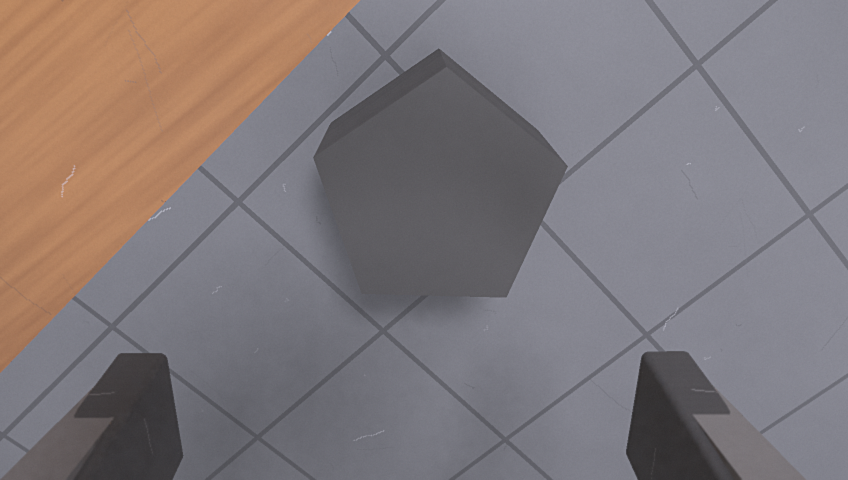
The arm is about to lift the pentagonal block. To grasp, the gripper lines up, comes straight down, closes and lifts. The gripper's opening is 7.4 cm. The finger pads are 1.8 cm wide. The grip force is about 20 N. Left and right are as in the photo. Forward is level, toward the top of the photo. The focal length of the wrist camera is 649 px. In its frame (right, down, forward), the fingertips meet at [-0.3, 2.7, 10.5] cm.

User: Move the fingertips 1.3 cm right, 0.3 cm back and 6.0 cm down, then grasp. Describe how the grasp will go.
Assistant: It's held firmly, and lifts cleanly.

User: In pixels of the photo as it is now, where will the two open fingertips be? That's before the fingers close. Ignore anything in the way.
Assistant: [309, 267] and [605, 267]

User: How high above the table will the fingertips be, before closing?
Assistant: 2.0 cm

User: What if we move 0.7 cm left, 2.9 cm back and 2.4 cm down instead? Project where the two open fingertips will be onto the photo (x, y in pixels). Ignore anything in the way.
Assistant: [200, 450] and [547, 448]

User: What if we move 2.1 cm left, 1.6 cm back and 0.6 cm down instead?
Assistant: [84, 462] and [498, 459]

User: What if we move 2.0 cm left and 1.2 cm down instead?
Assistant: [84, 366] and [500, 365]

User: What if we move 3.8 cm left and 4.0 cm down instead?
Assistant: [59, 294] and [401, 294]
